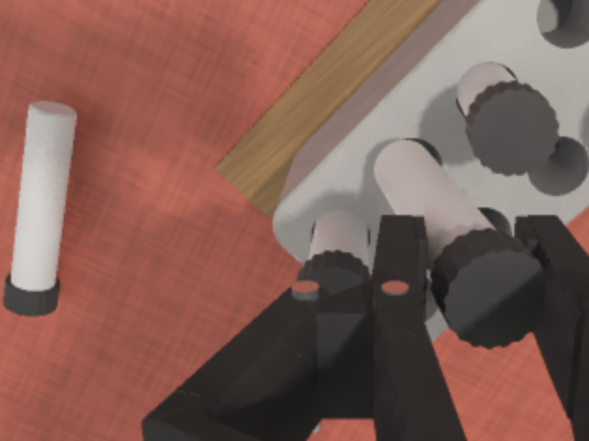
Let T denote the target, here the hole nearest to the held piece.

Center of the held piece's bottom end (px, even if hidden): (402, 167)
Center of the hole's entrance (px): (411, 168)
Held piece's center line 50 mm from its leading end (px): (447, 230)
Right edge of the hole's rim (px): (442, 164)
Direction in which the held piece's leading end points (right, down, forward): [-0.17, -0.39, 0.91]
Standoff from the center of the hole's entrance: 11.0 mm
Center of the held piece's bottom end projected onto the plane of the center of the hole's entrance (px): (401, 157)
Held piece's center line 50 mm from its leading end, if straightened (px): (409, 227)
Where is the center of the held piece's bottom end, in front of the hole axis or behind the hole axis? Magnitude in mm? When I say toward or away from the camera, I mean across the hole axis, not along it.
In front, 3.8 mm
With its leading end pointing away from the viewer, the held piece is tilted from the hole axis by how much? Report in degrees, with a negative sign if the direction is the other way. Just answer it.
-2.6
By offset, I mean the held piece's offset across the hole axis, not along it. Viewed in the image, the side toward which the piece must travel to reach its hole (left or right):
Right
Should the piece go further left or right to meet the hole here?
right
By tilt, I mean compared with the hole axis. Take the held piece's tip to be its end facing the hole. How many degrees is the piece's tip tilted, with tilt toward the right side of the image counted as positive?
-10.2°
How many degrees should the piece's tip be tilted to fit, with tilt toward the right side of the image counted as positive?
10.2°
